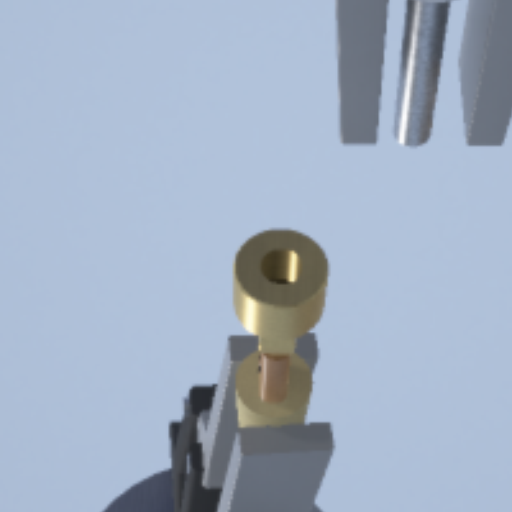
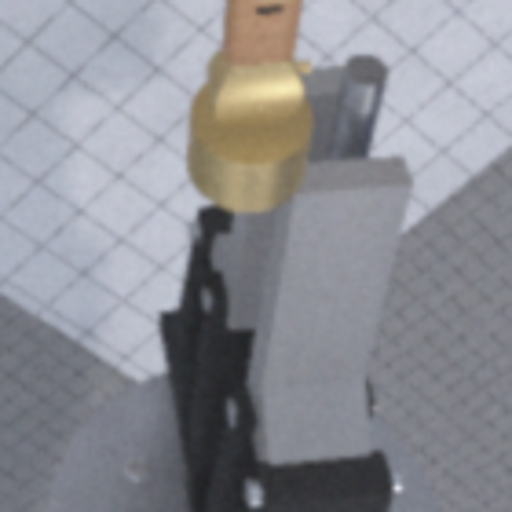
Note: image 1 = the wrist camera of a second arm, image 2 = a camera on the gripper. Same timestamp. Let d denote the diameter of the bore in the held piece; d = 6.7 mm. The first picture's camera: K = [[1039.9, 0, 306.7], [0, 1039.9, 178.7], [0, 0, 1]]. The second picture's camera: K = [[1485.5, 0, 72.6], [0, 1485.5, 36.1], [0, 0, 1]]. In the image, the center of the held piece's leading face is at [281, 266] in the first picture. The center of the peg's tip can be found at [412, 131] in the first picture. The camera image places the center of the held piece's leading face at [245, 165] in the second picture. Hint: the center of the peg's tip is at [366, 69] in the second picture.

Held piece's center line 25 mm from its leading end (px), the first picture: [276, 345]
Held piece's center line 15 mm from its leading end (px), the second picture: [253, 90]
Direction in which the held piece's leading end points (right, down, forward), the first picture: [0.05, -0.63, -0.78]

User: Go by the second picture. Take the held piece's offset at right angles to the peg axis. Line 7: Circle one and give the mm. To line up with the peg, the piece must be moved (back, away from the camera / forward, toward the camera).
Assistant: Back, away from the camera, 28 mm

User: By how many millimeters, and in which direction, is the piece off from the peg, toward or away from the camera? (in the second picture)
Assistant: 28 mm toward the camera
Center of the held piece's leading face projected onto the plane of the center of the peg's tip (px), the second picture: [240, 195]
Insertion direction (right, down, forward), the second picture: [-0.02, 0.72, 0.70]
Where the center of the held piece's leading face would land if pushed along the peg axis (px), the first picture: [280, 245]

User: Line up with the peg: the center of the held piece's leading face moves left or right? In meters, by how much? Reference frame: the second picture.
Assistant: 0.013 m right

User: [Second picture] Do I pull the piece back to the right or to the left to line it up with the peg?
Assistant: right

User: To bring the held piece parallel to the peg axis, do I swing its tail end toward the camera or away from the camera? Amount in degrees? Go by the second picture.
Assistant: 3.9° away

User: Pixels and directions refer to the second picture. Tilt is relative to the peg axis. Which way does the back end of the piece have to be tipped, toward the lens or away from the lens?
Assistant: Away from the lens

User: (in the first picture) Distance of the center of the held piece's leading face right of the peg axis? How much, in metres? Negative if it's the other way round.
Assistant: -0.020

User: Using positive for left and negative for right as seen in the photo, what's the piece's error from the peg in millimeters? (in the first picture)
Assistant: +20 mm

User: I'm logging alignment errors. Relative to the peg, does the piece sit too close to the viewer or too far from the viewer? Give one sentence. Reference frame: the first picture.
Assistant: It sits too close to the viewer.

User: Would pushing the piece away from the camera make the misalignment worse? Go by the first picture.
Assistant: No
